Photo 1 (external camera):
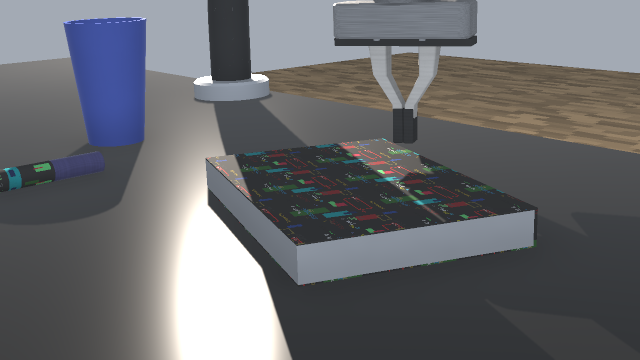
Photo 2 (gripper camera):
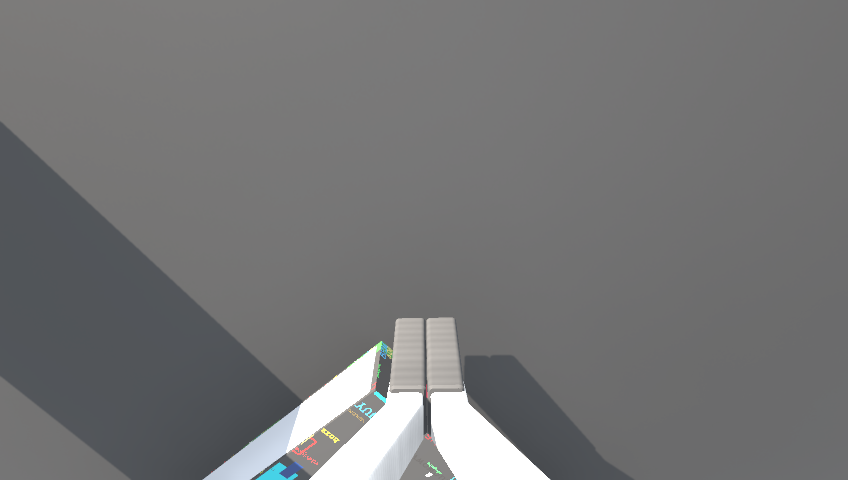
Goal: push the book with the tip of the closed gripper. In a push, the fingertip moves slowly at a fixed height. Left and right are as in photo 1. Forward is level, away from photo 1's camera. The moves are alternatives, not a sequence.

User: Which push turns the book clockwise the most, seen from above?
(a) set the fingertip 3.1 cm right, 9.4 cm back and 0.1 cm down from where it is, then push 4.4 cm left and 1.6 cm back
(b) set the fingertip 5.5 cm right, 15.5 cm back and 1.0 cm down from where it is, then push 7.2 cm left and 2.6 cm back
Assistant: (b)

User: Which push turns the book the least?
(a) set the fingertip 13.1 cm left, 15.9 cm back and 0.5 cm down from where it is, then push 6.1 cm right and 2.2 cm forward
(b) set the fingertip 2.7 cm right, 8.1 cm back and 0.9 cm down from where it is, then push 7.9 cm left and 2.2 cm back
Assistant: (a)

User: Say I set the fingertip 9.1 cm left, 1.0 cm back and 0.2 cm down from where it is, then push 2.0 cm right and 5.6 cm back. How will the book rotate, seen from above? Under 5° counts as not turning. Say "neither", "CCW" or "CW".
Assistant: neither

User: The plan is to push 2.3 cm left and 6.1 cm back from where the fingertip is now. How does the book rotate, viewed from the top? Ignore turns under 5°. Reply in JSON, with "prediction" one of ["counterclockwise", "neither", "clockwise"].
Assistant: {"prediction": "counterclockwise"}

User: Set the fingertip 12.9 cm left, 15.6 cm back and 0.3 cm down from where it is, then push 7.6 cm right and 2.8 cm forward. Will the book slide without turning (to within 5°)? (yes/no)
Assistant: yes

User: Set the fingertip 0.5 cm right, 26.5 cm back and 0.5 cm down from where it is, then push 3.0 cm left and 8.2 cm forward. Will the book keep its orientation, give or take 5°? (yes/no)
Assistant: yes
